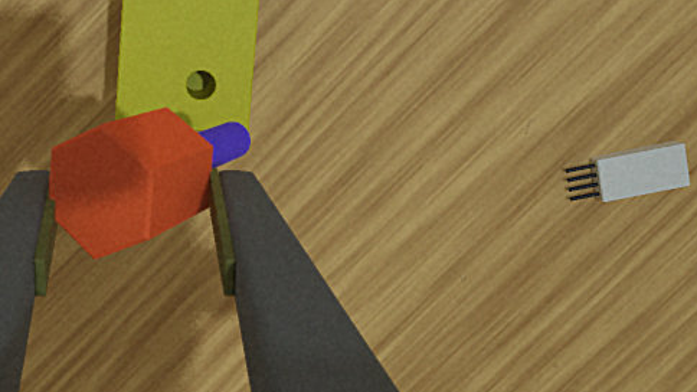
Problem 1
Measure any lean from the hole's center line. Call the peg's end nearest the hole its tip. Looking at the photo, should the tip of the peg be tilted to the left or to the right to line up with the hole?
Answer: To the left.

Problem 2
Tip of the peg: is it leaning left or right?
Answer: Right.

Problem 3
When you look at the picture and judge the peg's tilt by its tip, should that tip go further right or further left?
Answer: The tip should go further left.

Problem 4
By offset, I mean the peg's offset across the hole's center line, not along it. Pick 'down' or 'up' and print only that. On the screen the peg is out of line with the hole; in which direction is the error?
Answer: down

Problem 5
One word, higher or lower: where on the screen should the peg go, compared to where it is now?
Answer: higher

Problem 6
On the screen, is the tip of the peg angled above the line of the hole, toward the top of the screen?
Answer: No

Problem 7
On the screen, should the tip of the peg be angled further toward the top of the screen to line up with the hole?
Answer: Yes

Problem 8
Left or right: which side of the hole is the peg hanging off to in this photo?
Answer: right

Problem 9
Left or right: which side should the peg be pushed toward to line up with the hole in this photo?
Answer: left
